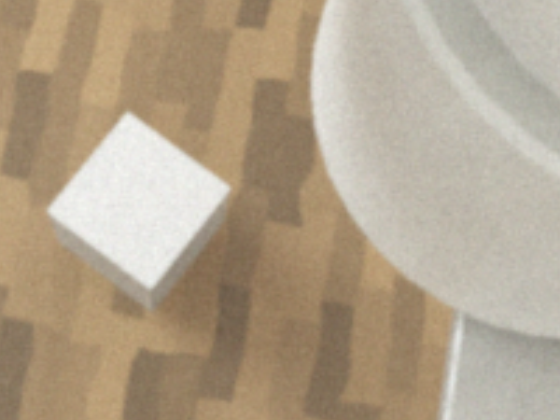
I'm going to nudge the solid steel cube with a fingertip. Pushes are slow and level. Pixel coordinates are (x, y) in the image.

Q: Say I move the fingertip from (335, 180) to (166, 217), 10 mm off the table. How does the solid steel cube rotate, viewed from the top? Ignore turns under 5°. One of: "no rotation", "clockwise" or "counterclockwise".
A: clockwise
